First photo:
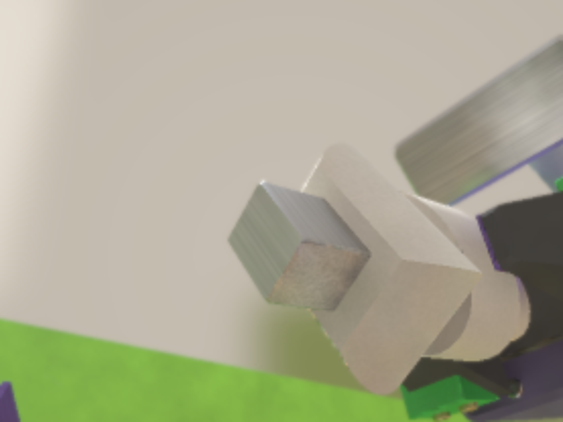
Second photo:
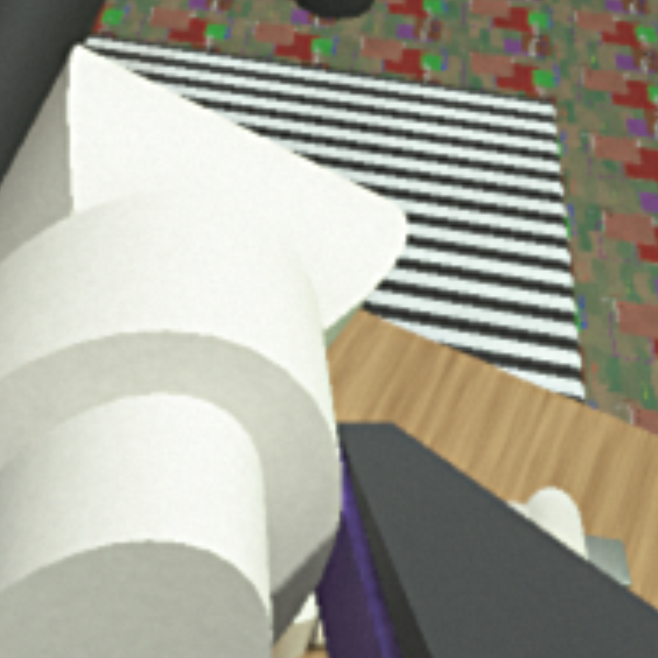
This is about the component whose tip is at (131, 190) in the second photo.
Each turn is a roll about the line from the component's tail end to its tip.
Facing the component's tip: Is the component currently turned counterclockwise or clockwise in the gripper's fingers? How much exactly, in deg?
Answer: 27° counterclockwise
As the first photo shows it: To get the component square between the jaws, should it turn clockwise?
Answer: Yes
